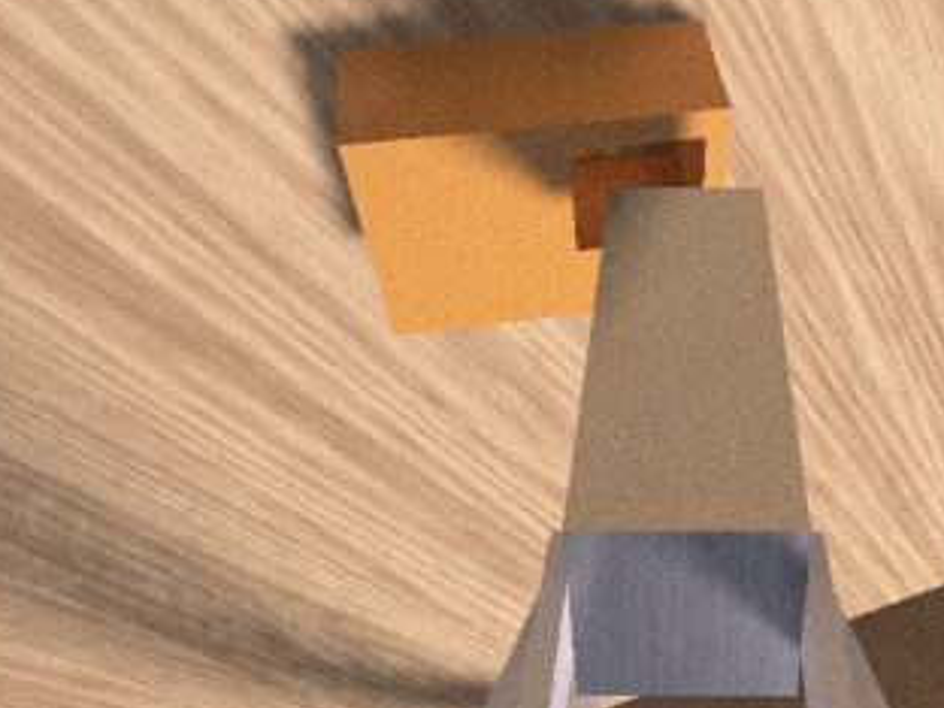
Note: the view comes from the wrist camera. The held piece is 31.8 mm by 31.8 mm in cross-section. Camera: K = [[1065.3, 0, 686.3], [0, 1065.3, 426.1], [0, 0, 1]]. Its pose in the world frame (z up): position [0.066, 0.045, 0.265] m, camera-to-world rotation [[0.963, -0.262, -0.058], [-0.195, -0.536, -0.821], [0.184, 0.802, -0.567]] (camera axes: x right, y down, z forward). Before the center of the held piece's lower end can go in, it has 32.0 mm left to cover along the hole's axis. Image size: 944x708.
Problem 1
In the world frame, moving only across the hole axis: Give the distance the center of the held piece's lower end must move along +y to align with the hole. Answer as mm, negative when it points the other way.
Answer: -9.3
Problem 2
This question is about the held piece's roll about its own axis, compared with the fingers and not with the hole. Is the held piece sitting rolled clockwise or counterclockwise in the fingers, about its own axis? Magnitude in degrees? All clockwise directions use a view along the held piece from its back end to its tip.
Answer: 0 degrees
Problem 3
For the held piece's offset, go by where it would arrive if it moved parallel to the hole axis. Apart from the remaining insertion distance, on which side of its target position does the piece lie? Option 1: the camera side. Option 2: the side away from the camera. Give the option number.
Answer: 1
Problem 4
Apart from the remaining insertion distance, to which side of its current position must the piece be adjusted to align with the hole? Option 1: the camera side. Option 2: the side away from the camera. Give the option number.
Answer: 2
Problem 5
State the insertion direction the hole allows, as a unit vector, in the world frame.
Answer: [0.00, 0.00, -1.00]
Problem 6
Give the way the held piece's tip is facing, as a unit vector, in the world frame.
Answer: [0.11, -0.35, -0.93]
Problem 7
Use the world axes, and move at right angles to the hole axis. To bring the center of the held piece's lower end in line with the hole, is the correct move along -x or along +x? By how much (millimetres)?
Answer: -x, 7.9 mm
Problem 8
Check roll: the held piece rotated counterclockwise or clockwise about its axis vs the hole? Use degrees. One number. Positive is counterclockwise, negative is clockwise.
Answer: 0
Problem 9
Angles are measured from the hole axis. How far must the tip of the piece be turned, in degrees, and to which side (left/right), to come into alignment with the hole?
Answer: 7 degrees, left
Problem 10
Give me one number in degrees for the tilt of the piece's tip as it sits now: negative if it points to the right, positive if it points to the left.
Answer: -7°
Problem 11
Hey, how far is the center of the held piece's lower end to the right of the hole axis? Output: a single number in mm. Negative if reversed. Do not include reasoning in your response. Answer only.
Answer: 7.4
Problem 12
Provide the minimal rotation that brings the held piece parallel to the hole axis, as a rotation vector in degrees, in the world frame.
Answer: [20, 6, 0]
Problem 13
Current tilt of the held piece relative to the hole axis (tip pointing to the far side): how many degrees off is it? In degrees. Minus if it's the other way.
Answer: 20
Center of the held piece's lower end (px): (686, 256)
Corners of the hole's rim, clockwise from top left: (568, 150), (706, 137), (700, 237), (576, 251)
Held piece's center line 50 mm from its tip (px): (686, 384)
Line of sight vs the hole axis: 43 degrees
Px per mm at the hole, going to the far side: 3.1
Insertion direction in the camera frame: [-0.18, -0.80, 0.57]
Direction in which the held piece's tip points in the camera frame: [0.00, -0.59, 0.81]
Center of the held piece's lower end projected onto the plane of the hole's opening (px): (661, 159)
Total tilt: 21 degrees
